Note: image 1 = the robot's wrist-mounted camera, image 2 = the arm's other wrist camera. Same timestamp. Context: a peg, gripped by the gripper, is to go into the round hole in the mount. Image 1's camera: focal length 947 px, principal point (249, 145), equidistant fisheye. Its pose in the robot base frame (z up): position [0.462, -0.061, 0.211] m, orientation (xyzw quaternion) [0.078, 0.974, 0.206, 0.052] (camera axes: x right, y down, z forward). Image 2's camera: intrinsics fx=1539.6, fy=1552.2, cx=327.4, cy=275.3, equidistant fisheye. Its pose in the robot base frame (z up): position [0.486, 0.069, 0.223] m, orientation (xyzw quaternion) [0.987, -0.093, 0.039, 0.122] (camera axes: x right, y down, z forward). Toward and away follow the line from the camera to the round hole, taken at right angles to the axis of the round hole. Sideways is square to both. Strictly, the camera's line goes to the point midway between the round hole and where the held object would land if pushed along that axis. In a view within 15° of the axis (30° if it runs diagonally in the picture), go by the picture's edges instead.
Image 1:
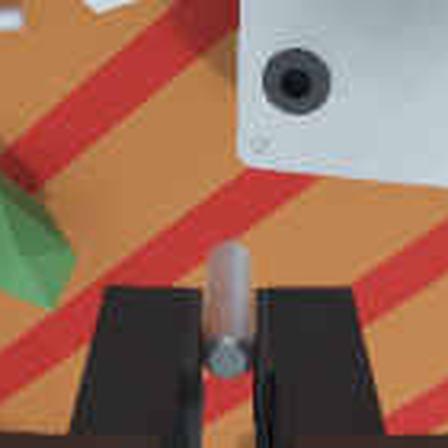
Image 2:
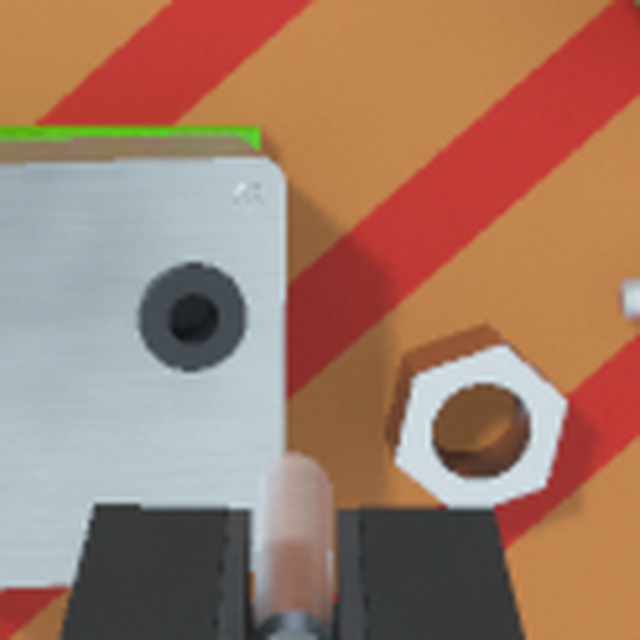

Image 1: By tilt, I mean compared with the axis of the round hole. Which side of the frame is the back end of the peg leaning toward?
Right
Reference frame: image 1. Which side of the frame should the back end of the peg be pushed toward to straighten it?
Left
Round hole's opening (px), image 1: (296, 83)
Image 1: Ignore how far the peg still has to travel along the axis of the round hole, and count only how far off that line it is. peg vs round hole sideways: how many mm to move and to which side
1.5 mm, left
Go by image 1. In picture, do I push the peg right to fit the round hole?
No
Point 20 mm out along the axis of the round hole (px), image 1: (281, 116)
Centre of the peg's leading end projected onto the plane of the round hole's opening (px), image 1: (297, 96)
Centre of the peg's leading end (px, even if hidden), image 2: (294, 481)
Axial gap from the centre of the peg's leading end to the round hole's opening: 72.3 mm
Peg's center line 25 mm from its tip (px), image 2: (293, 615)
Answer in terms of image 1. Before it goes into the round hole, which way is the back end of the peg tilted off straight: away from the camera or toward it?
The back end is tilted 9° toward the camera.
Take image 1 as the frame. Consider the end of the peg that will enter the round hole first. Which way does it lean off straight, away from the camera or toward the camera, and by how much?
Away from the camera, 9°
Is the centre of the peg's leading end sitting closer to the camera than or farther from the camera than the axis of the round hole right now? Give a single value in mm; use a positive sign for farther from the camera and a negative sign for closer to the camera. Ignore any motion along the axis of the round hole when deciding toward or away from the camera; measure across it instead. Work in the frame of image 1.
2.7
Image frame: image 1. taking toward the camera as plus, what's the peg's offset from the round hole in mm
-2.7 mm
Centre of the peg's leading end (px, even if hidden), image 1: (229, 258)
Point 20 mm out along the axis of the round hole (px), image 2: (215, 359)
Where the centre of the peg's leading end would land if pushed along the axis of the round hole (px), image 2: (190, 298)
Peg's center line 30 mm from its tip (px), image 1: (228, 358)
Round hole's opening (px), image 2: (193, 319)
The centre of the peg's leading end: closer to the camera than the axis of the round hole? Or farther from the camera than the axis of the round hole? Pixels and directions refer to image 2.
Closer
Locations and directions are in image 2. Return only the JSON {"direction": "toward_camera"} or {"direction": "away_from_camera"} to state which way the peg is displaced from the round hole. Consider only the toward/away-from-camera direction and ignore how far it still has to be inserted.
{"direction": "toward_camera"}
